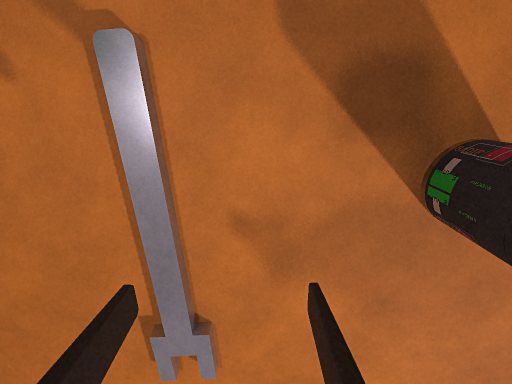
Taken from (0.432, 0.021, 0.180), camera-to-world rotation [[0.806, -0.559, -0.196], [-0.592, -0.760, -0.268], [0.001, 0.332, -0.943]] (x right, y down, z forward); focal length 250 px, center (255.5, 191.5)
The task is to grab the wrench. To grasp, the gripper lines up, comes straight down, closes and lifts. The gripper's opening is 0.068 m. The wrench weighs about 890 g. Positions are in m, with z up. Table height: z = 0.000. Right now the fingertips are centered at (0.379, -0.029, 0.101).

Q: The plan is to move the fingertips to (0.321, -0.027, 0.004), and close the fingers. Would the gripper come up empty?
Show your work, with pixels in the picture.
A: Open fingertips: (137, 242) and (222, 241)
Their height above the table: 0.004 m
Way in: clear.
The fingers overlap it by 0.010 m from their tips.
Width at the pads: 0.024 m
Once gripped, the pads press on it head-on.
Weight: about 890 g
Center of mass: (165, 258), 0.014 m horizontally from the middle of where it's gripped
The pads can hold that.
Answer: No.
